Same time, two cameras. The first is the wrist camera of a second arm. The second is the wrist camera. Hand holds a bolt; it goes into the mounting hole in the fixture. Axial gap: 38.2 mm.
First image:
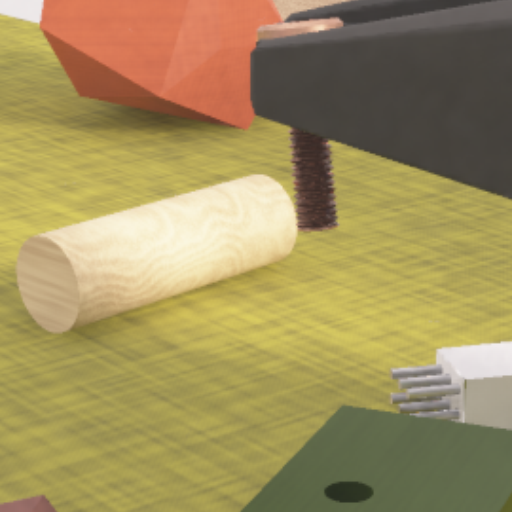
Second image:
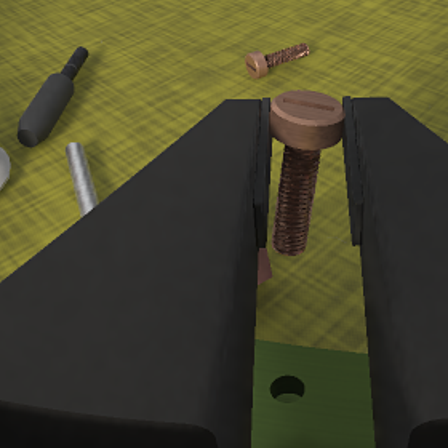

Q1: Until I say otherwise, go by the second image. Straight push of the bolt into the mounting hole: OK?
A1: No. Swing the bolt's back end 8° left and 6° closer to the camera, pivoting on its tip. Shift the bolt 2 mm left and 5 mm closer to the camera. Then slide it straight in.
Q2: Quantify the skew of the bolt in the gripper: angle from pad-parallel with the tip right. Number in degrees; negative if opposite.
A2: -8
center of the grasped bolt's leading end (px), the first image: [317, 228]
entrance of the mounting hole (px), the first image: [348, 491]
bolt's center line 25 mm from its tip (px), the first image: [300, 40]
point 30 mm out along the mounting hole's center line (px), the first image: [350, 290]
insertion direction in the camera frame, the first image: [0.02, 0.93, 0.36]
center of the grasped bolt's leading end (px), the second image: [288, 246]
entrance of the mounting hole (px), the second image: [287, 389]
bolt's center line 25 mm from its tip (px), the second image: [306, 118]
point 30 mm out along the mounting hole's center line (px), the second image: [281, 297]
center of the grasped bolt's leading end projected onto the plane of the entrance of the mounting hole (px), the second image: [294, 371]
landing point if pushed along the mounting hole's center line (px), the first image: [318, 485]
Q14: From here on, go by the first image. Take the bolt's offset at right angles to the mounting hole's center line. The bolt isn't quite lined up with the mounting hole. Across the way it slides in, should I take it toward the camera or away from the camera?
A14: toward
